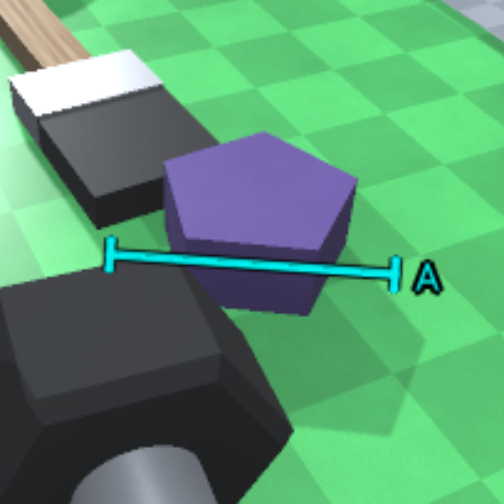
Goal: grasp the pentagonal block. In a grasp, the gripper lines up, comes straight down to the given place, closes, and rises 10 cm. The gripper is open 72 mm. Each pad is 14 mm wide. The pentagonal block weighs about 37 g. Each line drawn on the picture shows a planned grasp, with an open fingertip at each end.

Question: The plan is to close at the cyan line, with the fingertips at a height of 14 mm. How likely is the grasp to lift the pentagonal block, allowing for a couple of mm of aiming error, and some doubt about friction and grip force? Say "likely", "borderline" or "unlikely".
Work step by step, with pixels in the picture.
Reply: Open fingertips: (110, 254) and (395, 274)
Way in: clear.
The fingers overlap it by 9 mm from their tips.
Width at the pads: 38 mm
Once gripped, the pads press on it about 20° from head-on.
Weight: about 37 g
Center of mass: (255, 222), 19 mm horizontally from the middle of where it's gripped
The pads can hold that.
Answer: likely
